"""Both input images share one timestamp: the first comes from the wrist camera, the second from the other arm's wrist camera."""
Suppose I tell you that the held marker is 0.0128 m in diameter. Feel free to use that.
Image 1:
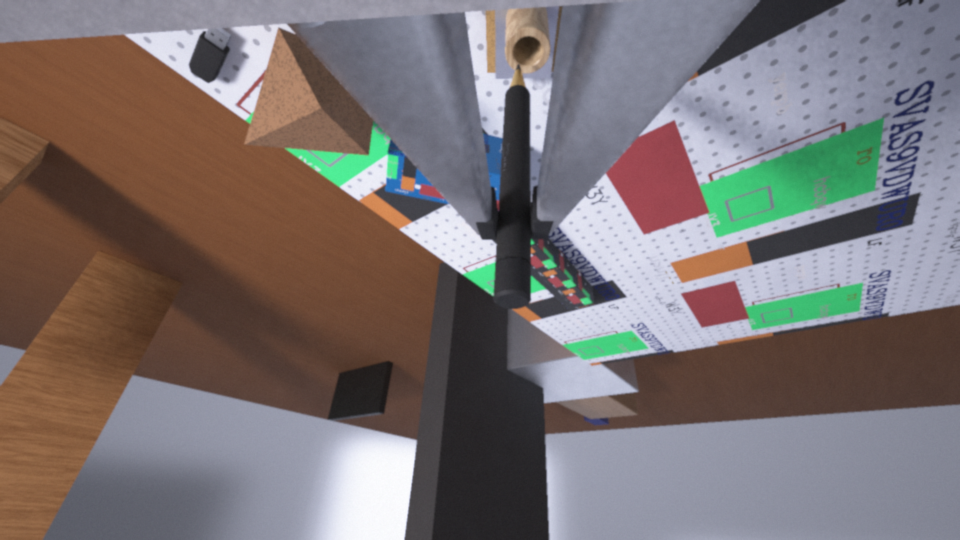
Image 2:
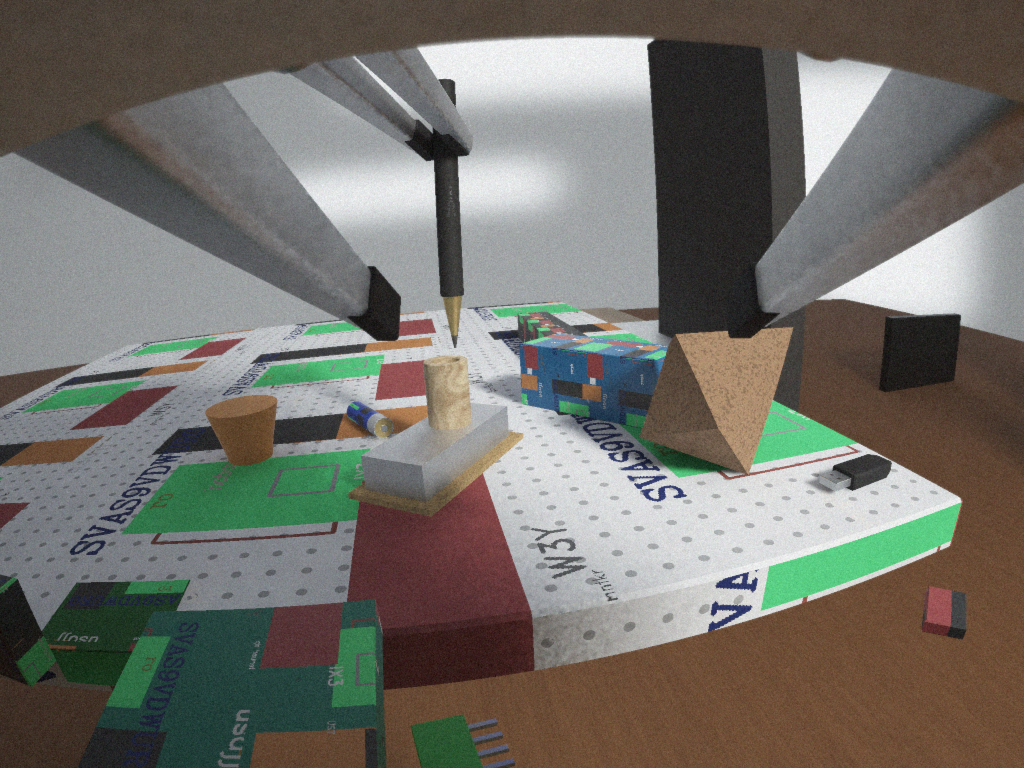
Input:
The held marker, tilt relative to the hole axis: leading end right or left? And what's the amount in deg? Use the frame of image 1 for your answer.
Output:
right, 1.1°

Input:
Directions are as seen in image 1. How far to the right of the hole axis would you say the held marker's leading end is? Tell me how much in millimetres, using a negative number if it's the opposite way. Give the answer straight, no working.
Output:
-5

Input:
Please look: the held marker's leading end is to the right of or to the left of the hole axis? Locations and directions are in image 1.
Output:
left

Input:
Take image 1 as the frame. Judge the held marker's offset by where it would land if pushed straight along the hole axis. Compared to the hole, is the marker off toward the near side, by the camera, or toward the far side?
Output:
Toward the far side, 3 mm.

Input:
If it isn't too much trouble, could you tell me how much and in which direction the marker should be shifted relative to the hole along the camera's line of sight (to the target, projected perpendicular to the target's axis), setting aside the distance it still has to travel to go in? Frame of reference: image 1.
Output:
3 mm toward the camera
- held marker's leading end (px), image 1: [518, 65]
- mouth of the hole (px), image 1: [527, 52]
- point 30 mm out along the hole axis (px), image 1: [528, 83]
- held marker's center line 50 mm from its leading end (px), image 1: [516, 123]
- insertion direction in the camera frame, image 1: [0.05, -0.84, 0.54]
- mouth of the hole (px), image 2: [445, 360]
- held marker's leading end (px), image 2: [455, 347]
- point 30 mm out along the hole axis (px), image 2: [440, 305]
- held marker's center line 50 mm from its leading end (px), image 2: [450, 256]
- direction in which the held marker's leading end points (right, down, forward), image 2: [0.04, 0.96, 0.28]
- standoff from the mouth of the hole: 6 mm
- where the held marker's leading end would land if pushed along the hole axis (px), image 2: [456, 358]
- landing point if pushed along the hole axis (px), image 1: [518, 59]
